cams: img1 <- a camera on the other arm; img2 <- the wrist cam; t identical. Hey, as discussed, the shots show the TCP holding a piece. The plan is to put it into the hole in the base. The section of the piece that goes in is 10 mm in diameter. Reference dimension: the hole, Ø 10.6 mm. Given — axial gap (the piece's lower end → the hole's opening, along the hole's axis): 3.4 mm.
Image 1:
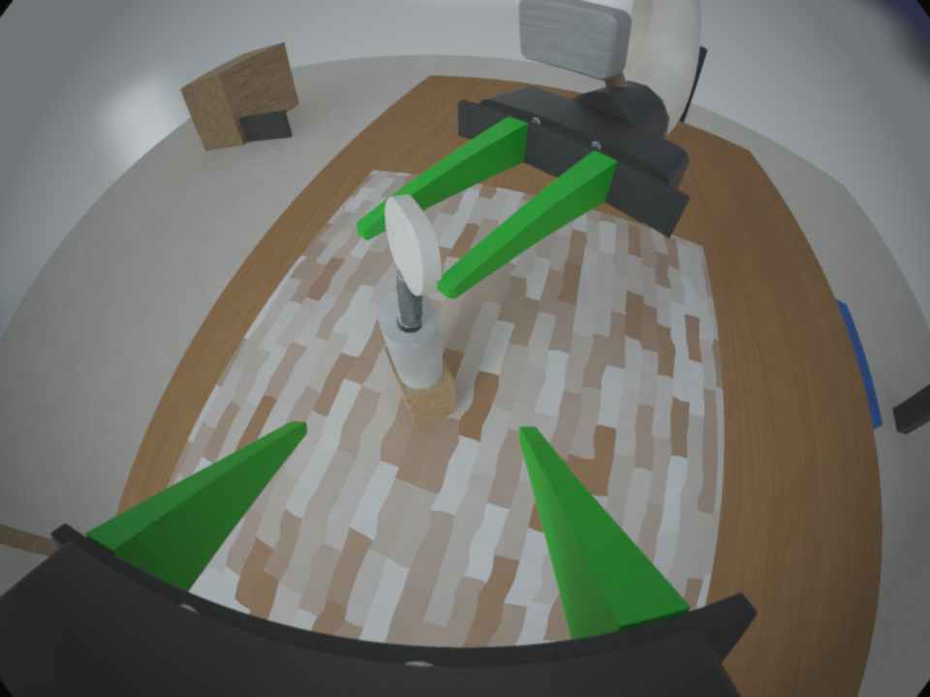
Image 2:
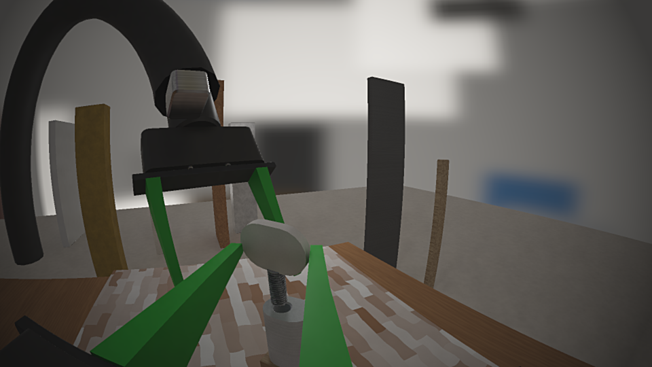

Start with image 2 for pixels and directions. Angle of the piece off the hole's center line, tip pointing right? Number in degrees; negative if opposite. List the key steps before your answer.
Tip at (279, 301)
50 mm back along its center line: (272, 227)
If it were straight, that would be at (274, 221)
The difference has a component of 2.2 px left
At about 1.96 px/mm, that's 2.2 / 1.96 = 1.1 mm
Its back end leans asin(1.1 / 50) = 1° that way, so its tip points right
Final answer: 1
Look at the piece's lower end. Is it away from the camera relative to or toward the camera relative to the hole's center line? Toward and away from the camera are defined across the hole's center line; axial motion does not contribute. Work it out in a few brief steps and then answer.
Image 2: tip at (279, 301), hole at (281, 306)
Image 1: tip at (410, 319), hole at (410, 321)
Let g be the gap along the axis, d the offset away from image 2's camera, and s the offset to the right in image 2
s ≈ -1.3 mm
In image 2 it looks 3.4 mm out along the axis: 0.81 g + 0.58 d = 3.4
In image 1 it looks 0.7 mm out along the axis: 0.59 g - 0.55 d + 0.59 s = 0.7
Solving: g = 3.5 mm, d = 1.0 mm
Final answer: Away
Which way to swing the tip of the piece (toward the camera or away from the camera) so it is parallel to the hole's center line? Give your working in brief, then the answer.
Tip at (279, 301)
50 mm back along its center line: (272, 227)
If it were straight, that would be at (274, 221)
The difference has a component of 4.7 px toward the camera
At about 0.6 px/mm, that's 4.7 / 0.6 = 7.8 mm
Its back end leans asin(7.8 / 50) = 9° that way, so its tip points away from the camera
Final answer: Toward
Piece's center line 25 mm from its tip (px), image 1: (409, 272)
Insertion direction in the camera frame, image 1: [0.00, 0.51, 0.86]
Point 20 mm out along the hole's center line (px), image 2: (279, 278)
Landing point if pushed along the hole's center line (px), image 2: (279, 305)
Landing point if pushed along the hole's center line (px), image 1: (411, 324)
